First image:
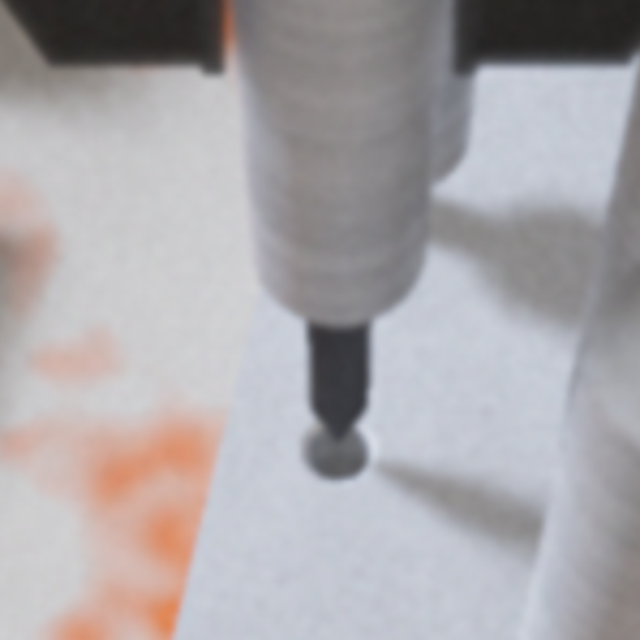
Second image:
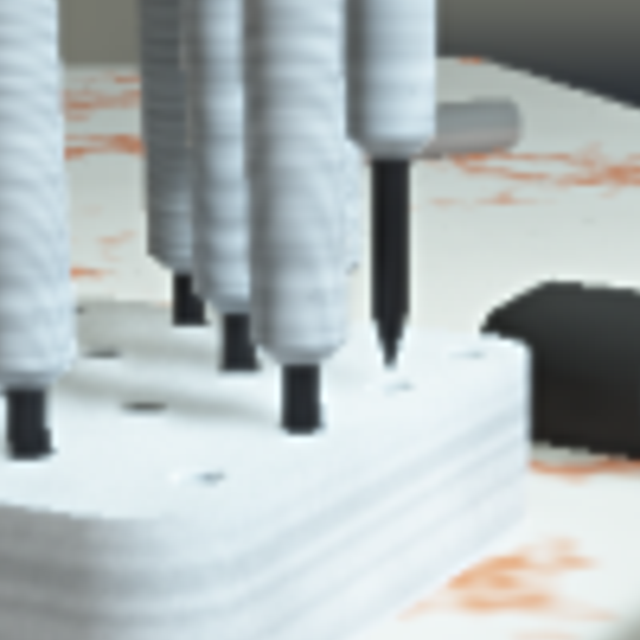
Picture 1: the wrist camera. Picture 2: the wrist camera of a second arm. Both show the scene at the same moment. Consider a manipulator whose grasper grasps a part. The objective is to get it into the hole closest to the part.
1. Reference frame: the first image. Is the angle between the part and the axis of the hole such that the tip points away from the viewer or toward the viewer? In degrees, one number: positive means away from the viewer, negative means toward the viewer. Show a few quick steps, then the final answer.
If it were straight, the part would be seen about 27° from end-on
It's seen about 24° from end-on
Its rear end leans 27 - 24 = 3° toward the viewer, so its tip points away from the viewer
Answer: 3
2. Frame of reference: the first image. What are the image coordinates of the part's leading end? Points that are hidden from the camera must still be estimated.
(338, 438)
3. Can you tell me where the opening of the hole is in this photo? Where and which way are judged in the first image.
(339, 449)
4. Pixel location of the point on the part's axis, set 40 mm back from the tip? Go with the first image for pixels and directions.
(339, 86)
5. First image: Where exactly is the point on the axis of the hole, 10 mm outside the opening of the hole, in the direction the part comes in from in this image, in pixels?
(339, 376)
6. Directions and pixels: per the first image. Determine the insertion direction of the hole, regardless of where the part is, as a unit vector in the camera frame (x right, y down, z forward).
[0.00, 0.30, 0.95]
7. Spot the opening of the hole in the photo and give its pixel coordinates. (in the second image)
(390, 386)
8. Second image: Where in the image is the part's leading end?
(390, 370)
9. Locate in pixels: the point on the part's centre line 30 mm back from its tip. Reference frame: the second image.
(389, 87)
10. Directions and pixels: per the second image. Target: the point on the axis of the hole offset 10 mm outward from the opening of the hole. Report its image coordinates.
(388, 295)
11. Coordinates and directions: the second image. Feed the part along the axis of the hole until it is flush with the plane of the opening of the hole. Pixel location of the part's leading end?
(390, 386)
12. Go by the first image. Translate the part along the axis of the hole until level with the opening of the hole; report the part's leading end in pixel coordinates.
(338, 450)
